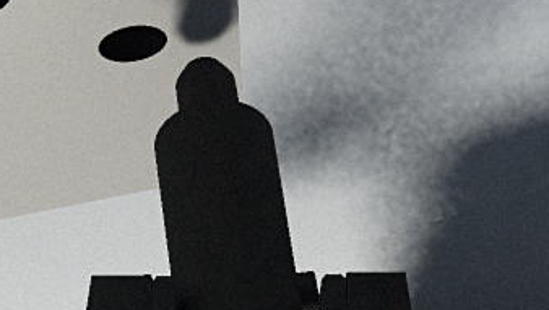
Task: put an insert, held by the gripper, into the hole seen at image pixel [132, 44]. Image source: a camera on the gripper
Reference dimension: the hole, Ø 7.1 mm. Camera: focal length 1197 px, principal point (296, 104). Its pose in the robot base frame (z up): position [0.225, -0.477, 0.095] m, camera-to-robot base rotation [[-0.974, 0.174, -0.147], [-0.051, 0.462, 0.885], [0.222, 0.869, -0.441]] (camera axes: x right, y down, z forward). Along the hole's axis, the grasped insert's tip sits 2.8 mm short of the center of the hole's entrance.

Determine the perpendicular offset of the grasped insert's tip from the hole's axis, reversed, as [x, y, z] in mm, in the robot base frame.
[6.8, -3.3, 0.0]

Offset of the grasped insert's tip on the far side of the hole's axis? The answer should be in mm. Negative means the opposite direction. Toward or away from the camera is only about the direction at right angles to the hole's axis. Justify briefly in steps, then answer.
Tip at (203, 71), hole at (132, 44)
Gap along the axis ≈ 2.8 mm
Pushed straight in, it lands at (198, 49)
Its miss has a component of 17.7 px farther from the camera
Scale that way ≈ 4.85 px/mm
Offset = 17.7 / 4.85 = 3.6 mm
Answer: +3.6

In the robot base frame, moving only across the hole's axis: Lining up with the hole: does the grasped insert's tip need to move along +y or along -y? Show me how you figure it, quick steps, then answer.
Move right ≈ -6.6 mm, along [-1.00, -0.06, 0.00]
Move farther from the camera ≈ -3.7 mm, along [-0.06, 1.00, 0.00]
y: -6.6 × -0.06 + -3.7 × 1.0 = -3.3 mm
Answer: -y

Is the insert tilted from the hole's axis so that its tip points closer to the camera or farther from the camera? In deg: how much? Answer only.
farther, 19 degrees

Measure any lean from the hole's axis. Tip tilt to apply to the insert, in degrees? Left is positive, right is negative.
+3°

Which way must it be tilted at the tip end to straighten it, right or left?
left

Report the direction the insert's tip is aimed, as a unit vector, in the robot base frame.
[-0.07, 0.31, -0.95]

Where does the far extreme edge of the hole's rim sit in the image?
(137, 60)

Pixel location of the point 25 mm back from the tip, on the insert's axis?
(231, 258)

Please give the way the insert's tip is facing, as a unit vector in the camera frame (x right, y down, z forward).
[-0.15, -0.69, 0.71]

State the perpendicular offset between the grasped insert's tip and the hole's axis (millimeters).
7.5 mm
